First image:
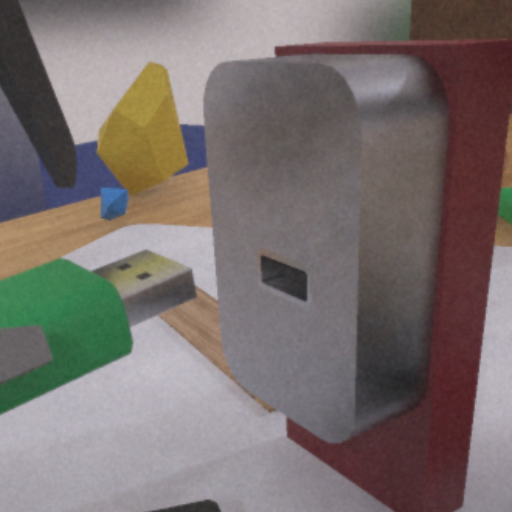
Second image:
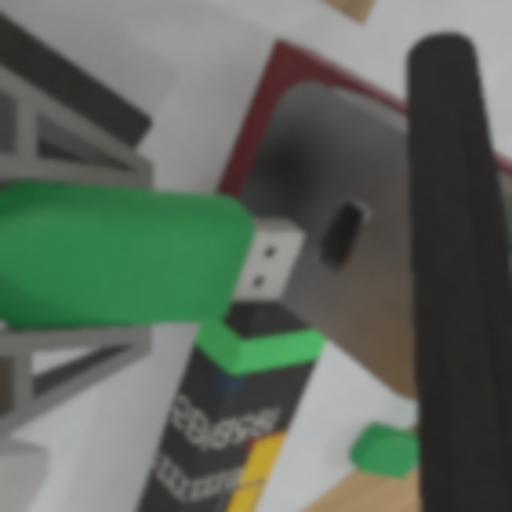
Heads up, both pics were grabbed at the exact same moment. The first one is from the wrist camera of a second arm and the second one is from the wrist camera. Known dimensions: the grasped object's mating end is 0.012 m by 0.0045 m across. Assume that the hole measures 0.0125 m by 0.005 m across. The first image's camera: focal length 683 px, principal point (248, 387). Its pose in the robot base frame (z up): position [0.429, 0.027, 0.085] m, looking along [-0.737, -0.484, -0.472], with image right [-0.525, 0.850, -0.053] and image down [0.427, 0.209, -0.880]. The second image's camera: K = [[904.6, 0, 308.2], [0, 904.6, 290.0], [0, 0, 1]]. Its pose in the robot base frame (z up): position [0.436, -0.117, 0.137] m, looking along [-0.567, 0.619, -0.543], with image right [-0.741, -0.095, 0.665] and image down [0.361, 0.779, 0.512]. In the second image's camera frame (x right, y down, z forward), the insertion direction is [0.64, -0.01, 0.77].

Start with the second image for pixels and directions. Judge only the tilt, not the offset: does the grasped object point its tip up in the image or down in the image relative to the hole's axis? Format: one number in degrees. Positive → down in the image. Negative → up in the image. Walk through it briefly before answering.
Tip at (284, 260)
30 mm back along its center line: (116, 257)
If it were straight, that would be at (134, 256)
The difference has a component of 2.0 px down in the image
At about 7.5 px/mm, that's 2.0 / 7.5 = 0.3 mm
Its back end leans asin(0.3 / 30) = 1° that way, so its tip points up in the image
So: -1

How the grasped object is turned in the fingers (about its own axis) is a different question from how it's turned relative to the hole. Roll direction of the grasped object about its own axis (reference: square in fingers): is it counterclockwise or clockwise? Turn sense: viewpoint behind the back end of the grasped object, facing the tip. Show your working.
Across its tip, its midline runs from (271, 292) to (297, 226)
Square in the fingers, that would run from (283, 298) to (284, 222)
So it's rolled about 30° clockwise
So: clockwise

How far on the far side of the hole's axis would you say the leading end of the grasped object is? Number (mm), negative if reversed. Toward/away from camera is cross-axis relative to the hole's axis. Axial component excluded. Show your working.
The second image: tip at (284, 260), hole at (341, 236)
The first image: tip at (171, 272), hole at (283, 277)
Let g be the gap along the axis, d the offset away from the second image's camera, and s the offset downward in the second image
s ≈ 4.3 mm
In the second image it looks 8.8 mm out along the axis: 0.61 g + 0.79 d - 0.02 s = 8.8
In the first image it looks 15.0 mm out along the axis: 0.83 g - 0.04 d - 0.56 s = 15.0
Solving: g = 20.7 mm, d = -4.8 mm
So: -4.8

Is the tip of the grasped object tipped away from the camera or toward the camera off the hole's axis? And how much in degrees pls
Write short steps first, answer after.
If it were straight, the grasped object would be seen about 41° from end-on
It's seen about 49° from end-on
Its back end leans 49 - 41 = 8° away from the camera, so its tip points toward the camera
So: toward, 8 degrees

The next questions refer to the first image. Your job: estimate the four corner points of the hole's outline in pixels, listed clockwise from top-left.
(260, 254), (307, 272), (307, 302), (261, 282)

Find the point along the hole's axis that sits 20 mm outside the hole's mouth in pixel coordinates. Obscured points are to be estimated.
(174, 308)

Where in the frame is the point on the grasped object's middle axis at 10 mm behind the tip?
(110, 297)

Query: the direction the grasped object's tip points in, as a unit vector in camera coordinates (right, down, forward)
[0.78, -0.43, 0.47]

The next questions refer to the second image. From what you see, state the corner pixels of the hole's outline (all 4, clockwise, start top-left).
(346, 199), (365, 212), (337, 274), (318, 260)

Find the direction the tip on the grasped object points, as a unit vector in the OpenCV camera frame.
[0.73, -0.01, 0.68]

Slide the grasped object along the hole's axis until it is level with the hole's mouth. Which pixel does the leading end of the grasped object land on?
(361, 262)

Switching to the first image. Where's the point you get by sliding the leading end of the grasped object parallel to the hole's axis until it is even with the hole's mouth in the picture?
(288, 242)

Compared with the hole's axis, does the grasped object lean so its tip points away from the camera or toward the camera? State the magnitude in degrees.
away, 1 degree
